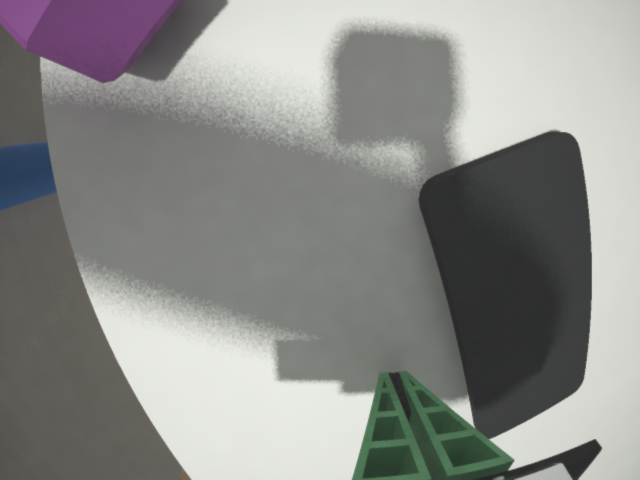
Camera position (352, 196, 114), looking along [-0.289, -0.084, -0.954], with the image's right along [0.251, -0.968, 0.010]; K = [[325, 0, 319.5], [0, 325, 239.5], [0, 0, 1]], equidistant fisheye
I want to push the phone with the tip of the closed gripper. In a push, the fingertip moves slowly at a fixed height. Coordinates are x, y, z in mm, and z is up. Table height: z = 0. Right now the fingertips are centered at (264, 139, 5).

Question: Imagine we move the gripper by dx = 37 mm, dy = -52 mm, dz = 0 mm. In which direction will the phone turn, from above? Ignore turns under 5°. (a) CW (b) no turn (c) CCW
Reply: b
